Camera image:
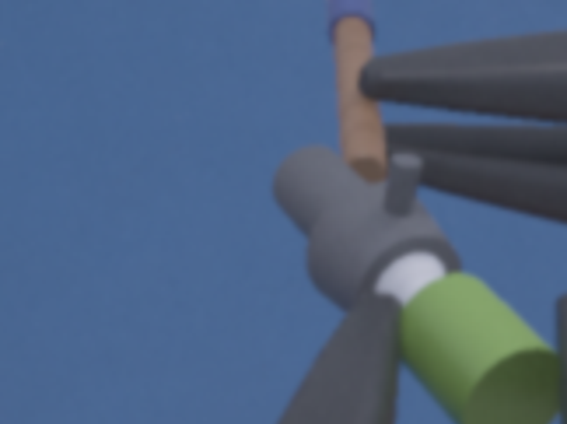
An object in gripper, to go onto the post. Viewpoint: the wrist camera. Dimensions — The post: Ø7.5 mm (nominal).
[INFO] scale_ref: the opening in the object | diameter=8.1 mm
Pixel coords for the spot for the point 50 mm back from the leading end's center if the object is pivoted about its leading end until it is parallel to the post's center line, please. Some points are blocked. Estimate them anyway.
[310, 367]
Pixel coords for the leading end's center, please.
[307, 180]
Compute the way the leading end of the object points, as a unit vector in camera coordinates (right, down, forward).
[-0.50, -0.39, 0.77]
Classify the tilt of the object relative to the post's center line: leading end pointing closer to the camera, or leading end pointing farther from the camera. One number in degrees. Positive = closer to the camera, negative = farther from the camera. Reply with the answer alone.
0.5
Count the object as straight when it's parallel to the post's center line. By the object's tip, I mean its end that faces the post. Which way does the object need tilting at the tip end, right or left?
Right
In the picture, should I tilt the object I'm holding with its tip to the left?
No
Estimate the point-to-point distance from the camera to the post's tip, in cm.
21.9 cm
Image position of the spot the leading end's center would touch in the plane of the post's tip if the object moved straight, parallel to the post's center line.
[307, 164]
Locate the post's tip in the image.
[364, 174]
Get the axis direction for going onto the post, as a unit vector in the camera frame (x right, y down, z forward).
[-0.13, -0.44, 0.89]
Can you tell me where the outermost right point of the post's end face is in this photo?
[384, 173]
